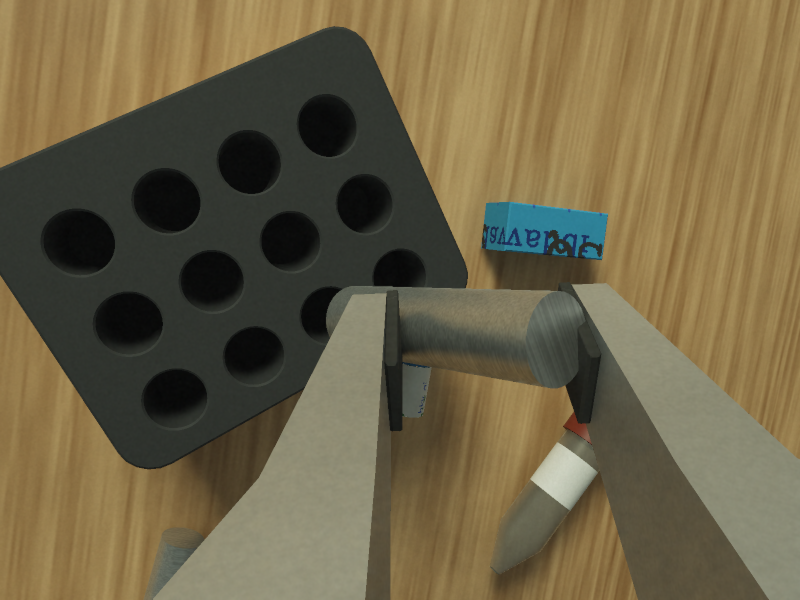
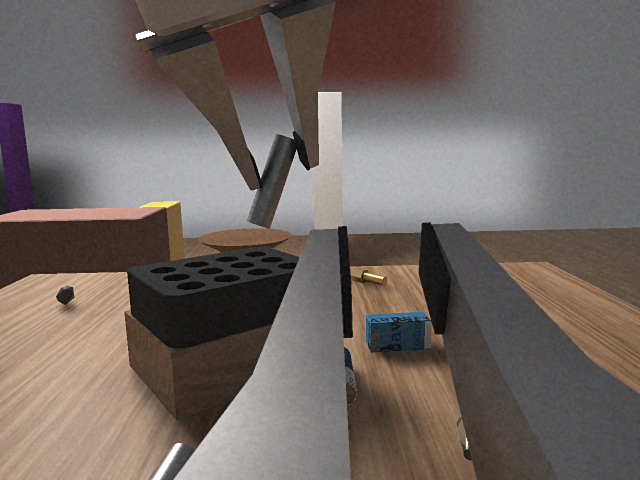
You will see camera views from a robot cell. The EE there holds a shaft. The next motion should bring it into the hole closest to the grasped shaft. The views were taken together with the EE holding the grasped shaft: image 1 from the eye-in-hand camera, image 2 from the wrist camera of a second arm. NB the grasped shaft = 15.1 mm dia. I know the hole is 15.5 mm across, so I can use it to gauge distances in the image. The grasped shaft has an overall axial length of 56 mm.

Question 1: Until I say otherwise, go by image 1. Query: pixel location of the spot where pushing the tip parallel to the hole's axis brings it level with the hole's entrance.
(330,302)

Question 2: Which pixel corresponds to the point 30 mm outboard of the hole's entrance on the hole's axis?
(354,336)

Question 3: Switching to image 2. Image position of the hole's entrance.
(260,271)

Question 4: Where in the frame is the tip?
(258,224)

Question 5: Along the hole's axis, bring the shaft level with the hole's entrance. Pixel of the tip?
(260,270)

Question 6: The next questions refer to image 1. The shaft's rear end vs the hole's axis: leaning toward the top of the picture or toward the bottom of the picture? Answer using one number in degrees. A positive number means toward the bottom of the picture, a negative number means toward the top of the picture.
-4

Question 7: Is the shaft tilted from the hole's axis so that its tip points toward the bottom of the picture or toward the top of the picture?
down

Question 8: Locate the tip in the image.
(354,319)

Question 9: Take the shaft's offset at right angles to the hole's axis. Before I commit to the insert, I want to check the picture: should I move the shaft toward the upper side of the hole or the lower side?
Move it toward the lower side in the picture.

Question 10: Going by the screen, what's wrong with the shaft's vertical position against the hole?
It's high

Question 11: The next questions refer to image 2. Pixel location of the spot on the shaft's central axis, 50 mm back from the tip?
(284,148)

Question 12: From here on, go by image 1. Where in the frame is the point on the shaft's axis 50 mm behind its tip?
(526,336)

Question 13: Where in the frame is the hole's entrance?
(329,316)

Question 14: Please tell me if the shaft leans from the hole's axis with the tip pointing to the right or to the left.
left

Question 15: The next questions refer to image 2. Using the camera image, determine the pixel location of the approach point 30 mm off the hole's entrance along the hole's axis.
(258,224)
